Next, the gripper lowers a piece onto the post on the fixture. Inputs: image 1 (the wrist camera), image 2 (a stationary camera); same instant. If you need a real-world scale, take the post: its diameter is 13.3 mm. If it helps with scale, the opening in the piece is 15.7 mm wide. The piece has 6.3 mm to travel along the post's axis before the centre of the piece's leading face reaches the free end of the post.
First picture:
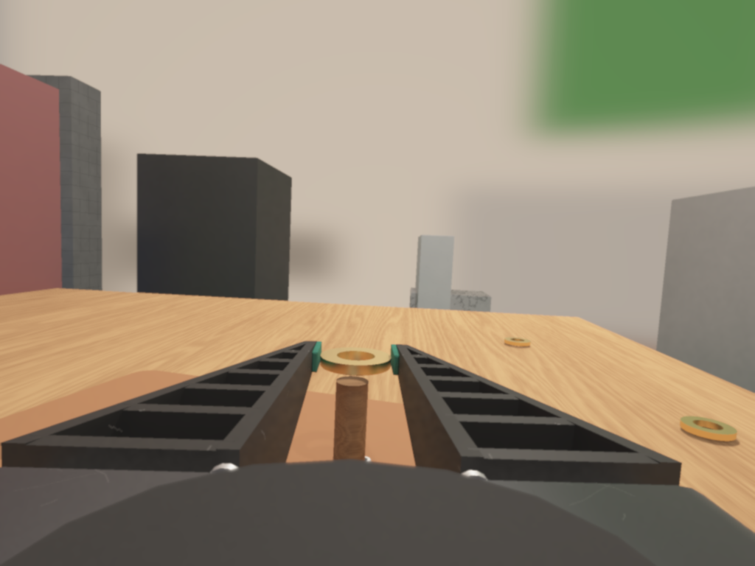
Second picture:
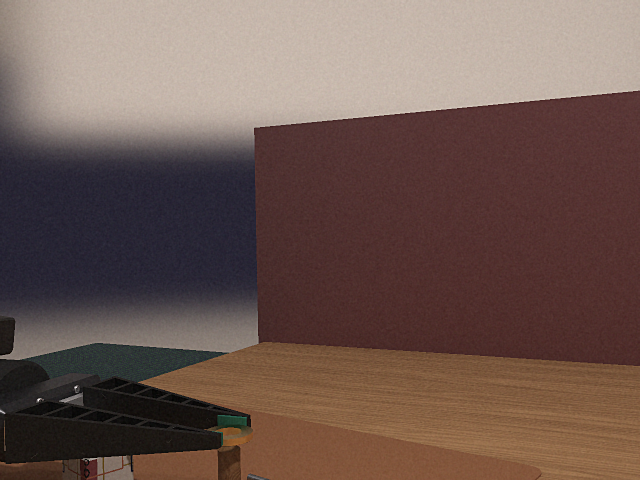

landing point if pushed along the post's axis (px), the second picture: [228, 449]
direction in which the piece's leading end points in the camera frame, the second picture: [0.02, 1.00, 0.02]
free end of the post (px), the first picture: [352, 380]
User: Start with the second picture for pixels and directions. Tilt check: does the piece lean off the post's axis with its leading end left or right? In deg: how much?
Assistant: 0°
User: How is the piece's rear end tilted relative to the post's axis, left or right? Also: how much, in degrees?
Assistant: 0°
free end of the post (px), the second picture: [228, 448]
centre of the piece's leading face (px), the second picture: [228, 438]
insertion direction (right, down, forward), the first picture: [-0.05, 0.99, 0.09]
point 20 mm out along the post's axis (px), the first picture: [354, 332]
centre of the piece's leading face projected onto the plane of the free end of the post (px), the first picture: [354, 380]
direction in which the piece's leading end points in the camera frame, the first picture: [-0.05, 0.99, 0.09]
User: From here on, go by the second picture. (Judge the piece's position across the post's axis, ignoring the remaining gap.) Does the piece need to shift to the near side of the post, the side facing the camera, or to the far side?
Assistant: far
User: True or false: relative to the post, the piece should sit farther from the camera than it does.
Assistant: True
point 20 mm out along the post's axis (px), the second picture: [228, 415]
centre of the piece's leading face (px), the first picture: [355, 365]
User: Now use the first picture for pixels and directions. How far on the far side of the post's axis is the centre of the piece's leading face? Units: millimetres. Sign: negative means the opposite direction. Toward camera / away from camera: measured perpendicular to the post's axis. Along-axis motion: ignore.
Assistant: 0
